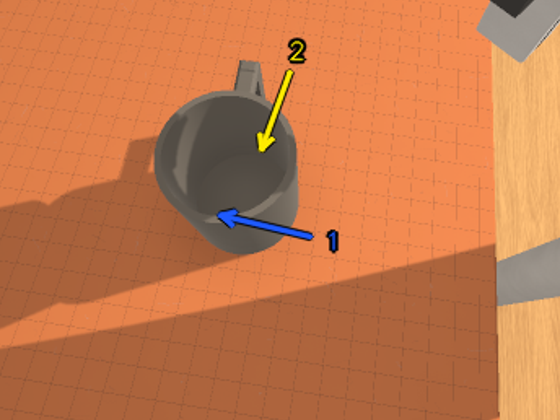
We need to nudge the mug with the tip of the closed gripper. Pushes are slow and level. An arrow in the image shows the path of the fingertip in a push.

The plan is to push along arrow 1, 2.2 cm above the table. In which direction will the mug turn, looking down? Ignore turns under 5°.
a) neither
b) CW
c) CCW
b
